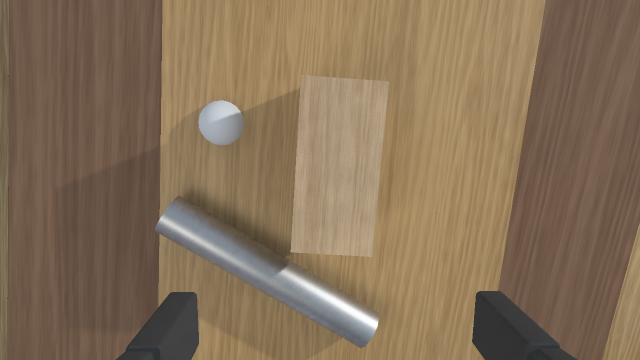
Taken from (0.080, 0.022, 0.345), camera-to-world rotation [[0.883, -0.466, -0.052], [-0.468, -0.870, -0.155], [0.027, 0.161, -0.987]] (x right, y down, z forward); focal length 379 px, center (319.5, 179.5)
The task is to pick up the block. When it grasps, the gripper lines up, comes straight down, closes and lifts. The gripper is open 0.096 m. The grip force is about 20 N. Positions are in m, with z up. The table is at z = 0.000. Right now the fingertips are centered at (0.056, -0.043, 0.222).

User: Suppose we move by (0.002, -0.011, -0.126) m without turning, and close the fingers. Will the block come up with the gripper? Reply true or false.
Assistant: false

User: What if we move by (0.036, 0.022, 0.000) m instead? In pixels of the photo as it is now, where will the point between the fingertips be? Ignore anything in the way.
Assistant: (401, 217)

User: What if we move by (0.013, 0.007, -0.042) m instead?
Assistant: (349, 244)

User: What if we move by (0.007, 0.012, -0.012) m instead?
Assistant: (337, 266)

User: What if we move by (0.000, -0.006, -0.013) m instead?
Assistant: (342, 312)
